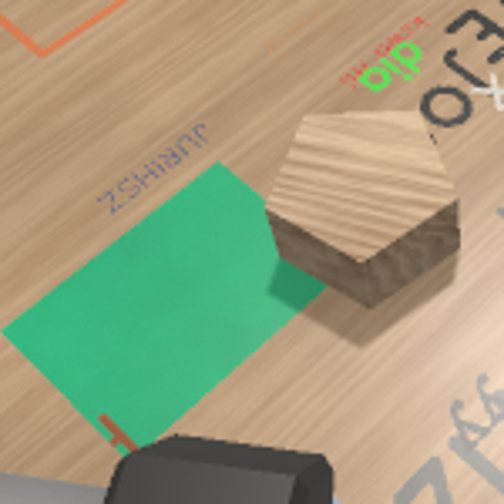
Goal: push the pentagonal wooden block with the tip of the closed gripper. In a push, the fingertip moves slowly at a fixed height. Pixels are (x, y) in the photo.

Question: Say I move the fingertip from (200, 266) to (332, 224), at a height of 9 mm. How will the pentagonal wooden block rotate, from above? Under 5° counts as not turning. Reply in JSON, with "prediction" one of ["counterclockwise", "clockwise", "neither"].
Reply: {"prediction": "neither"}
